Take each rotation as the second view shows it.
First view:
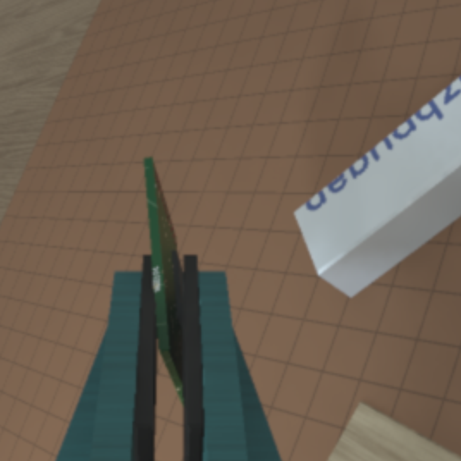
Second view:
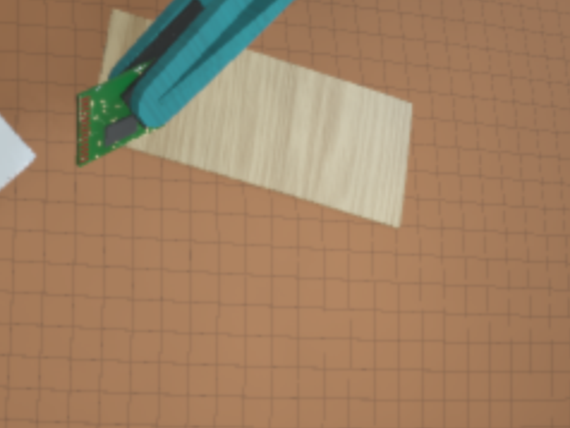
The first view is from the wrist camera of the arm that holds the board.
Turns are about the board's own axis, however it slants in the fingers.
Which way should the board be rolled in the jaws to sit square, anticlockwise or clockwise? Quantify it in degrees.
Anticlockwise, 9 deg
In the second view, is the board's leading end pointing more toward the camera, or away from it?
Toward
